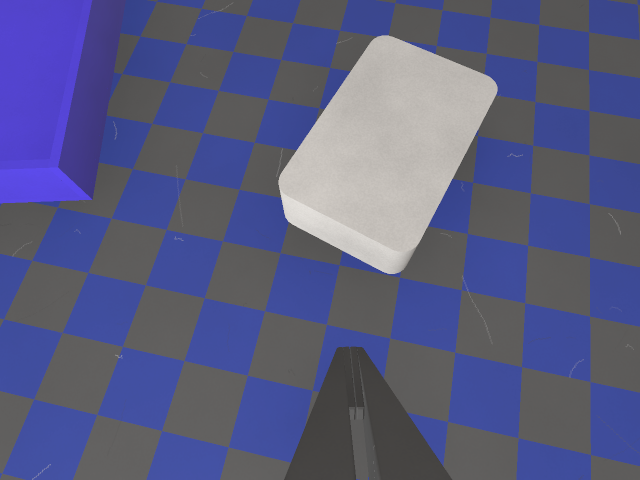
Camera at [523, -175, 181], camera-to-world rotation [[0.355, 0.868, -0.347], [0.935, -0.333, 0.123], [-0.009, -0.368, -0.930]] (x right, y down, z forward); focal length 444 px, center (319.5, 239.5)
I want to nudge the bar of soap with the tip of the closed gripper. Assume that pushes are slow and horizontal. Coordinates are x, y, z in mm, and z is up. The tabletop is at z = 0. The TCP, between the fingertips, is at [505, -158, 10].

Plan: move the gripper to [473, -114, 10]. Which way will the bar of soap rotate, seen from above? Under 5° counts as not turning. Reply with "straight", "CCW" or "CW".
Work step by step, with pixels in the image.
The push goes from [349, 351] to [419, 238].
In the image, it goes mostly up.
The center of mass is at [388, 150]. Projected to the push's height, it's at [387, 155].
The push's line passes right of the center of mass.
Pushing up, right of the center of mass, turns it counterclockwise.
Answer: CCW
